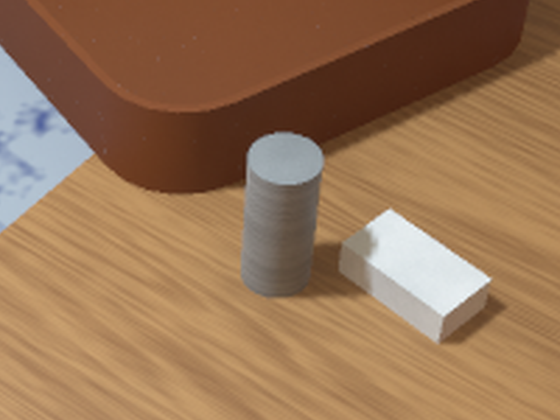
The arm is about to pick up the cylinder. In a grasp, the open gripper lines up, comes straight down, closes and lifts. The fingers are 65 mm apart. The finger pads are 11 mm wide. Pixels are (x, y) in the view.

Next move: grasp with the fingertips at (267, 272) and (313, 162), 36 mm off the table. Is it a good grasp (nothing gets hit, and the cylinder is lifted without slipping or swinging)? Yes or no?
Yes
